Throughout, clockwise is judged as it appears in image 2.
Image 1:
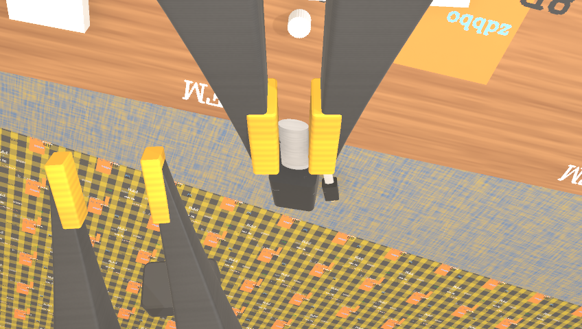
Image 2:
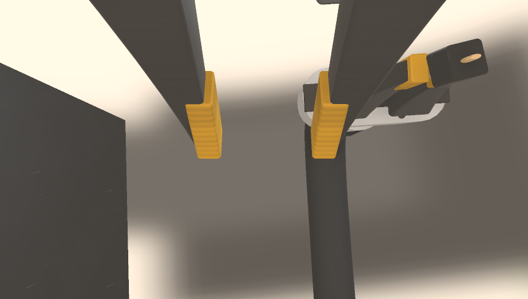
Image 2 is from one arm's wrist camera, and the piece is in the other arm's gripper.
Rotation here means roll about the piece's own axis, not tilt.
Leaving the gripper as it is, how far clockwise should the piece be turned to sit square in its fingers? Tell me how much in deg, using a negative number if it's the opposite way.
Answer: 10
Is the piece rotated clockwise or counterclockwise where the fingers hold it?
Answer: Counterclockwise
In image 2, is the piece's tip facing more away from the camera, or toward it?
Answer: Toward
